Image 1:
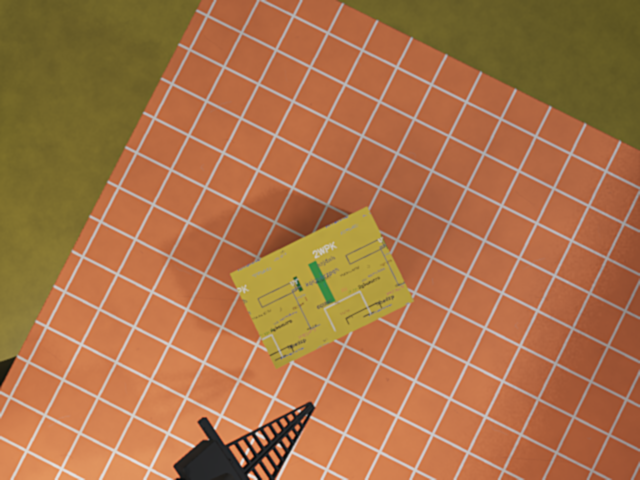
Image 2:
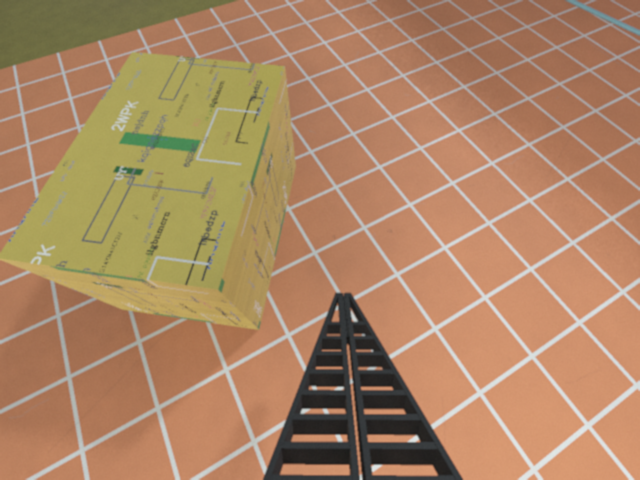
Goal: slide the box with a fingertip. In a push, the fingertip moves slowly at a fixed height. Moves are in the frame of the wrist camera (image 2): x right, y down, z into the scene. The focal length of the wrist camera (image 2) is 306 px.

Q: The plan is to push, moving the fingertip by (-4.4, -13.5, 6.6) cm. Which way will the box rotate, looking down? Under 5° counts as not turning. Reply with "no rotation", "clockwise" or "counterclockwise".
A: counterclockwise

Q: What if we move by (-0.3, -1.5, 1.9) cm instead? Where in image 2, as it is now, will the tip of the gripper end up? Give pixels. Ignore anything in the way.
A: (334, 260)

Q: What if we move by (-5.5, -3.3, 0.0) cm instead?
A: (220, 223)

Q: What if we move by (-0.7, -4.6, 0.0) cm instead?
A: (326, 195)

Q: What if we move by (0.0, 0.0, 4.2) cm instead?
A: (337, 283)
